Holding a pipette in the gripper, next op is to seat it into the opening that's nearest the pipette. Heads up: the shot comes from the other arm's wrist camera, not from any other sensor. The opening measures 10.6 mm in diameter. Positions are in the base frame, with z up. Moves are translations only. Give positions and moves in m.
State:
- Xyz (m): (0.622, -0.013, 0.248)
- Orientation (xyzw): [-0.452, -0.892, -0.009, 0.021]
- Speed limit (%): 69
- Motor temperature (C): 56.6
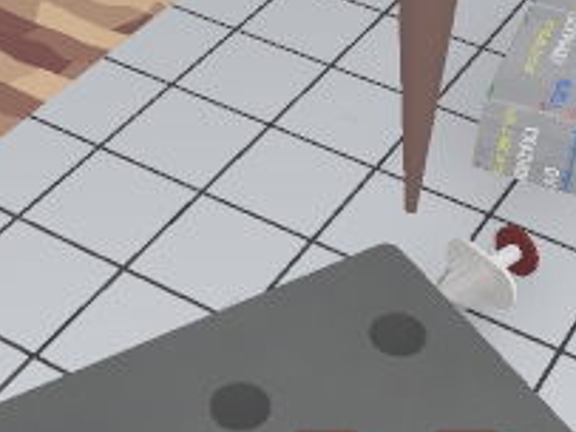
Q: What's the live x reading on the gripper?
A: 0.622
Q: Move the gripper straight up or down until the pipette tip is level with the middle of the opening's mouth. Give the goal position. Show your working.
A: Now at (0.622, -0.013, 0.248)
Move by (0.000, 0.000, -0.028)
x: 0.622 + 0.000 = 0.622
y: -0.013 + 0.000 = -0.013
z: 0.248 - 0.028 = 0.220
=> (0.622, -0.013, 0.220)
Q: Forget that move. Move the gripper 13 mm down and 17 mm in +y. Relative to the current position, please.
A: (0.000, 0.017, -0.013)
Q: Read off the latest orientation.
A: [-0.452, -0.892, -0.009, 0.021]
